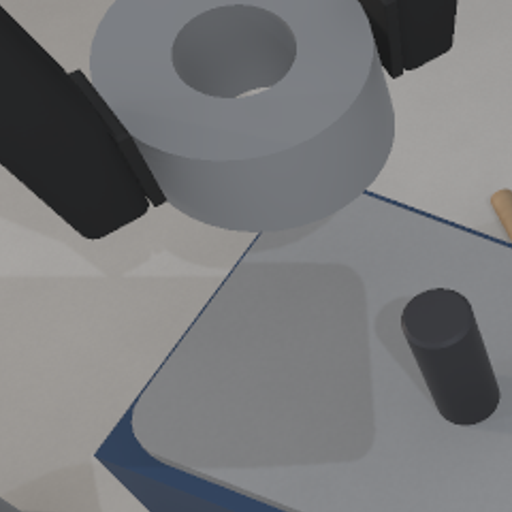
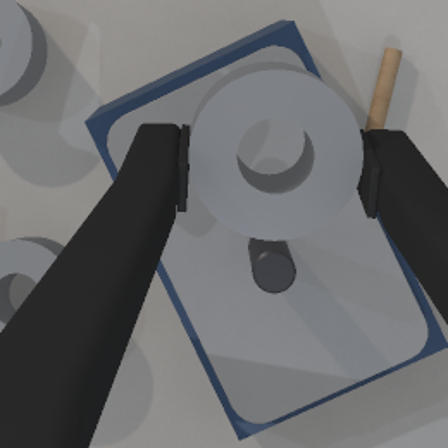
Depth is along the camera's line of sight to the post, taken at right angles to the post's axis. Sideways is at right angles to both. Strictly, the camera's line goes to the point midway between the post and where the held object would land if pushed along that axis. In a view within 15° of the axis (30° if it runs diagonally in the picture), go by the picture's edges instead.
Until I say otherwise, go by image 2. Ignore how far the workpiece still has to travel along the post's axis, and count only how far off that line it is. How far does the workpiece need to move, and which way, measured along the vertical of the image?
29 mm toward the bottom

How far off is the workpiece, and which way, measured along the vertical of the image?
29 mm toward the top

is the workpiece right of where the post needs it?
no

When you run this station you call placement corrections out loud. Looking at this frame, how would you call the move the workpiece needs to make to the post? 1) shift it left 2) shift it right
2

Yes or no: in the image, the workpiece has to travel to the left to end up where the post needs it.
No

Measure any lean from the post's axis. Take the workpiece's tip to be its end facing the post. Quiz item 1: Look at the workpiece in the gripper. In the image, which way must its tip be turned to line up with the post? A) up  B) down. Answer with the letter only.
B
